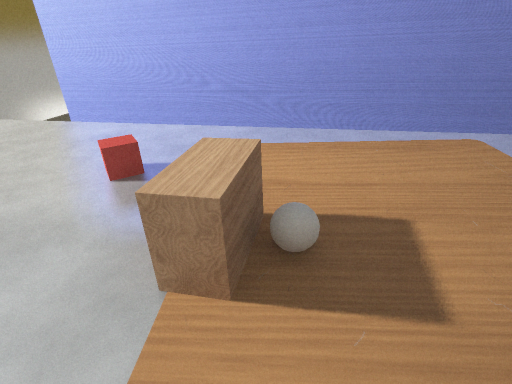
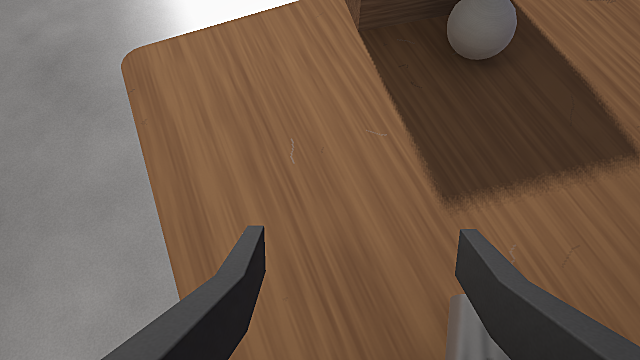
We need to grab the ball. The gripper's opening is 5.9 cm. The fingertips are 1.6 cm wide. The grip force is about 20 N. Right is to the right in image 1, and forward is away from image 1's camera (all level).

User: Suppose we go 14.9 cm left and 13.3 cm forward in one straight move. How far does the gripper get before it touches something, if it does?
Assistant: About 14.6 cm
